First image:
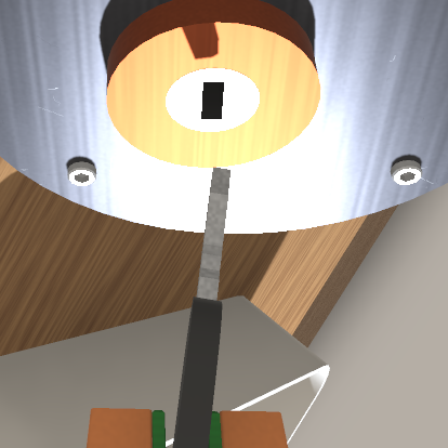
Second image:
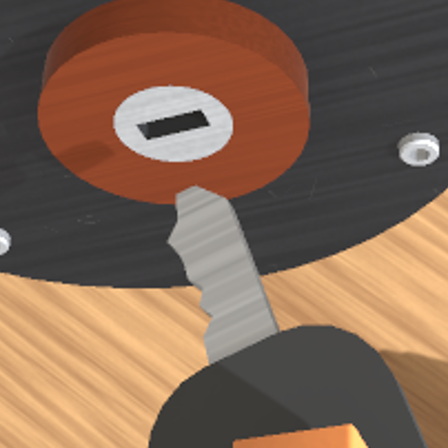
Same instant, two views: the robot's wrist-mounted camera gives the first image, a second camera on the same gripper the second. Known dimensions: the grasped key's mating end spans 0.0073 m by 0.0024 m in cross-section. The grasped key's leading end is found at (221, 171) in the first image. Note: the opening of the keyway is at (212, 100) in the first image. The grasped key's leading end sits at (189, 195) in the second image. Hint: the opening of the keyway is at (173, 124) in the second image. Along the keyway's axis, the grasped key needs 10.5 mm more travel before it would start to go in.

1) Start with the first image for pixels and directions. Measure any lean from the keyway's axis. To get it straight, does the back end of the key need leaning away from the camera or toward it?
Toward the camera
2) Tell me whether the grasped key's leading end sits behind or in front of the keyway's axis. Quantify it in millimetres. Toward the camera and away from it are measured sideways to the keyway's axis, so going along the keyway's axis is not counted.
behind, 3 mm
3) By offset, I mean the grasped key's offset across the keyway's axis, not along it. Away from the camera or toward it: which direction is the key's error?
Away from the camera.
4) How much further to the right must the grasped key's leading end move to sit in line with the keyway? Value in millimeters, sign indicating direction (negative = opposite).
0
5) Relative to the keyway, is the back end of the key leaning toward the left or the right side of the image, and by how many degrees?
Toward the left side, 11 degrees
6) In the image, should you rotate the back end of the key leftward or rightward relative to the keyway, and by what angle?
Rightward, 11°
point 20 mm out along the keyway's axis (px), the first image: (222, 217)
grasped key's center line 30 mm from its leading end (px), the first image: (193, 403)
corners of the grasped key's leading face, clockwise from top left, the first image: (213, 166), (231, 169), (229, 175), (212, 172)
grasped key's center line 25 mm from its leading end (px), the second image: (269, 418)
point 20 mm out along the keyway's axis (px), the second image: (163, 282)
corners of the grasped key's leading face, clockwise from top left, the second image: (176, 194), (195, 185), (202, 195), (184, 204)
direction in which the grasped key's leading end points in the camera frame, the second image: [-0.30, -0.68, 0.67]
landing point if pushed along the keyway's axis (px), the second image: (193, 116)
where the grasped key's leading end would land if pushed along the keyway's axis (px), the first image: (216, 113)
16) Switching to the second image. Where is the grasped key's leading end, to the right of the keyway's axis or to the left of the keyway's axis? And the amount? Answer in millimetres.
right, 2 mm
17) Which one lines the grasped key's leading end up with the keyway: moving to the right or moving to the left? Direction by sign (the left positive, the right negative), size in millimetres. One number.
2
